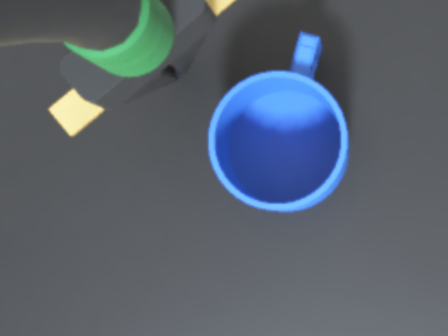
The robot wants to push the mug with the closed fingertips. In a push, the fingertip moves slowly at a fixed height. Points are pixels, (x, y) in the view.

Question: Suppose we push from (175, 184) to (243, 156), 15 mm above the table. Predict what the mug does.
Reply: It slides along with almost no turn.
